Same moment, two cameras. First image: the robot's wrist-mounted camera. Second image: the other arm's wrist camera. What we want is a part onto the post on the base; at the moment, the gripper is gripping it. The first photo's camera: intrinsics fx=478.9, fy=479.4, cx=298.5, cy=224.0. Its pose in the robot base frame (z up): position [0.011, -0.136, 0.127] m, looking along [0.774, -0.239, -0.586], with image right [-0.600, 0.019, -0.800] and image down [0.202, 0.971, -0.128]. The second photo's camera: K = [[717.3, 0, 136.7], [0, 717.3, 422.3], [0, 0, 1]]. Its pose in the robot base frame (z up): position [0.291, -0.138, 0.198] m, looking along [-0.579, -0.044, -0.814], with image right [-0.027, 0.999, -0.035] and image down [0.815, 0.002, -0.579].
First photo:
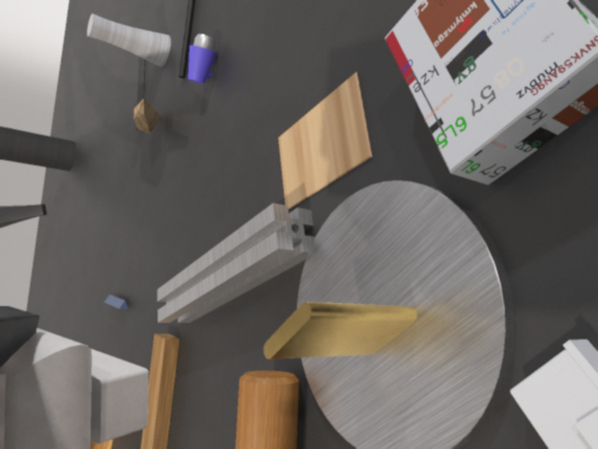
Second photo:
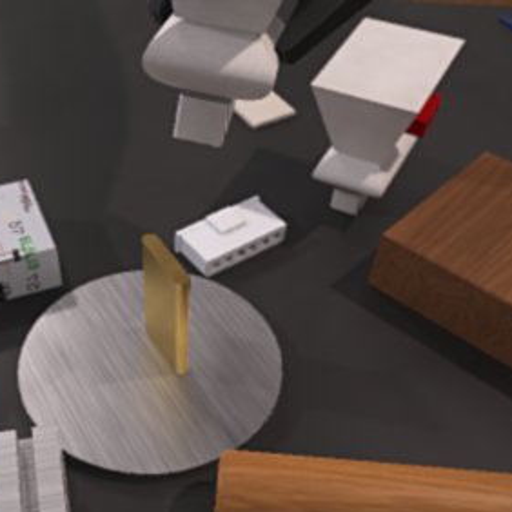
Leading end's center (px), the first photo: (107,381)
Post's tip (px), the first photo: (286,331)
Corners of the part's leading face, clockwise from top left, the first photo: (74,342), (149,369), (148,428), (73,391)
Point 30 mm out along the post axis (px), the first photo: (184,331)
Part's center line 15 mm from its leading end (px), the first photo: (34,399)
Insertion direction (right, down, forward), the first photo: [0.80, 0.13, 0.59]
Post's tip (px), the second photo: (165,258)
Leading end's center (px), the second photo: (206,120)
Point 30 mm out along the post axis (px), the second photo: (165,174)
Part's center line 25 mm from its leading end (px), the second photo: (226,9)
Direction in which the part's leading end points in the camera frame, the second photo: [-0.12, 0.73, 0.67]
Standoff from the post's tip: 46.8 mm
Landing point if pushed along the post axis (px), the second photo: (199,261)
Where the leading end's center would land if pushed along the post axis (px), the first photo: (283,370)

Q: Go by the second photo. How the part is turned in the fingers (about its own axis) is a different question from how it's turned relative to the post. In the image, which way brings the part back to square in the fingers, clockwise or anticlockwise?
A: clockwise

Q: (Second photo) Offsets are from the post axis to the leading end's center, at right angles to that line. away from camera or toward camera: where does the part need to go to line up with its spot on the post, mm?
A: away from camera, 1.1 mm

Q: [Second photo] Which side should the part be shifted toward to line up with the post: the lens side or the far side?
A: the far side

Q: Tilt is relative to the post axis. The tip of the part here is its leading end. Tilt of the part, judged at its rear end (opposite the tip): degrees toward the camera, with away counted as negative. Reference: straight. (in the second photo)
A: -12°

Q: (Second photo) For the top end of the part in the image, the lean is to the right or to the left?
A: right

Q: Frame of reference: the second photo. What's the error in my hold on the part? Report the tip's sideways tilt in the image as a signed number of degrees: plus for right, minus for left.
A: -9°

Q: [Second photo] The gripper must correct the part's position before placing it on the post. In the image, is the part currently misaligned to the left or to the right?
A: To the right

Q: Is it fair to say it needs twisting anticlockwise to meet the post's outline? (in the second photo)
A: Yes

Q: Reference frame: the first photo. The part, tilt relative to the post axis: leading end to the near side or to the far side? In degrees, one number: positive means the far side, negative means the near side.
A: 12

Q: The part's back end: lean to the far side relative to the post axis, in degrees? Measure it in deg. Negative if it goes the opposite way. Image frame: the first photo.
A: -12
